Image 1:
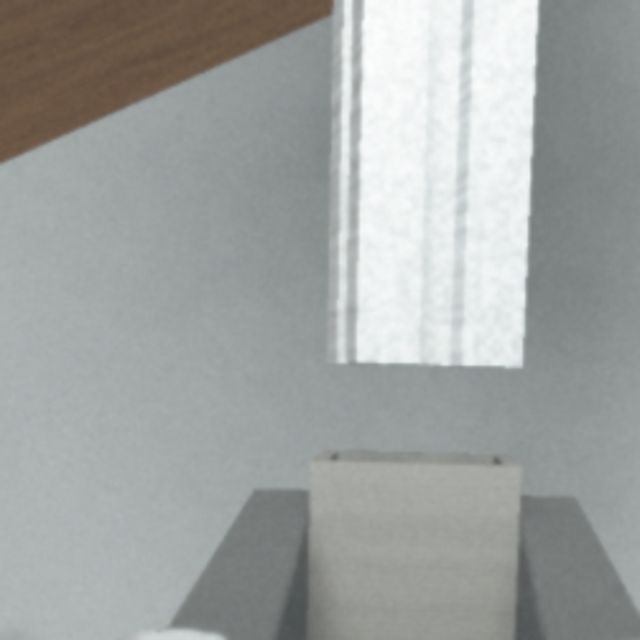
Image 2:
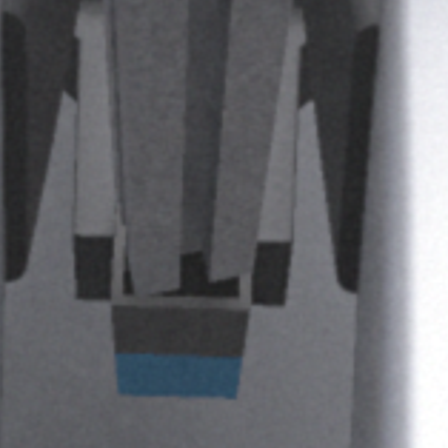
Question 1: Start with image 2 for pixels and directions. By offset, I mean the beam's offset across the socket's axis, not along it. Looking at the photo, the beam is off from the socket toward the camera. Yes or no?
Yes

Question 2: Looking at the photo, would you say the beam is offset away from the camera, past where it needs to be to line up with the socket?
No

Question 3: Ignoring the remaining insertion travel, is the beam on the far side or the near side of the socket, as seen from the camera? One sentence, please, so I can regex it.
It is on the near side.

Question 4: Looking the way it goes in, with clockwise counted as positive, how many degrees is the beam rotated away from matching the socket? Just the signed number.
-14

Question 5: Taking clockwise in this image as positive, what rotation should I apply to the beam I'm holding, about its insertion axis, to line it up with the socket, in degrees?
+14°

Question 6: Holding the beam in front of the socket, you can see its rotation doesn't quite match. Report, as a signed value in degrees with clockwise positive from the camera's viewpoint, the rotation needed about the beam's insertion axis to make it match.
+14 degrees
